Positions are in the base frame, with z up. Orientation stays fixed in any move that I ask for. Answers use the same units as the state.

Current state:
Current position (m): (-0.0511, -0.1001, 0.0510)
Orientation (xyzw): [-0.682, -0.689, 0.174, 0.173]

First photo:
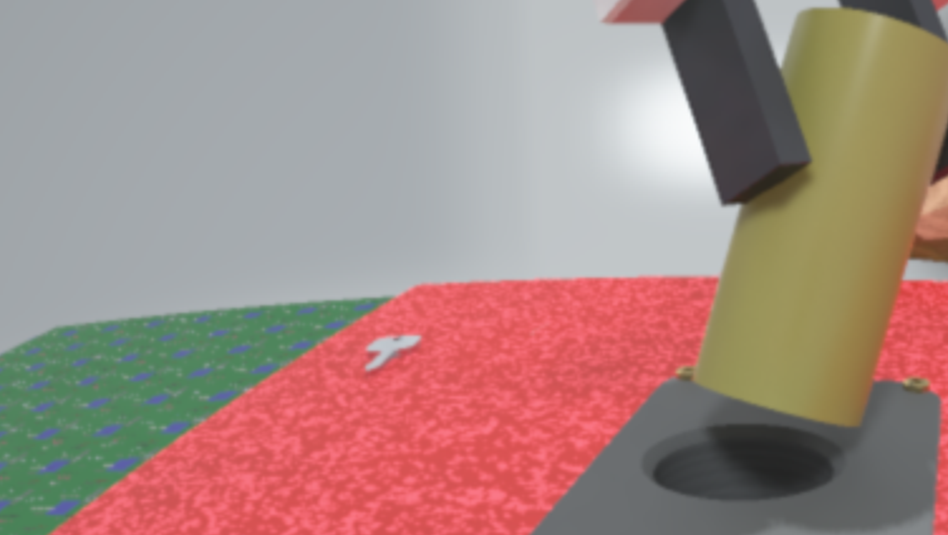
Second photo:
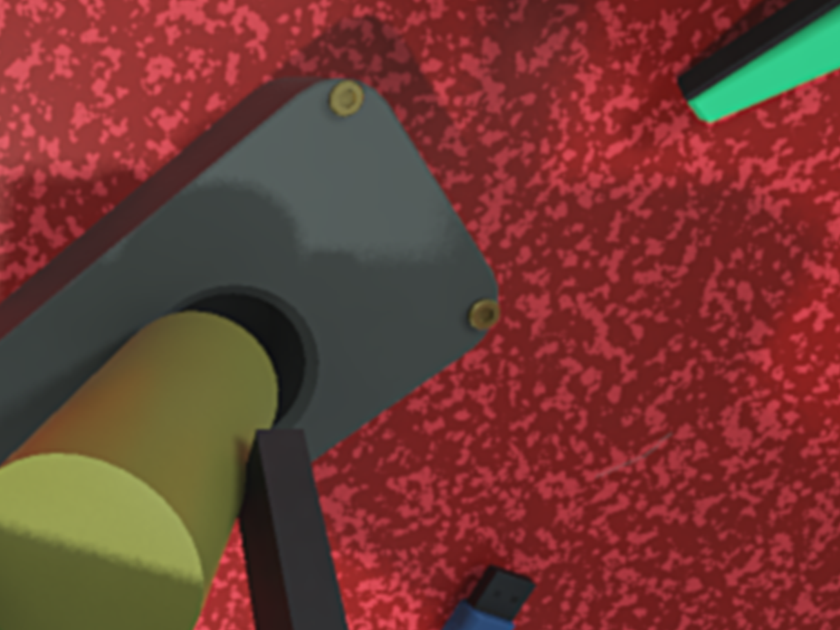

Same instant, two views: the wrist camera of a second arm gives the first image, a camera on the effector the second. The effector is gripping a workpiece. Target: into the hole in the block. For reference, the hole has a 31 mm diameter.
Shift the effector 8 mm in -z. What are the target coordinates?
(-0.0511, -0.1001, 0.0430)
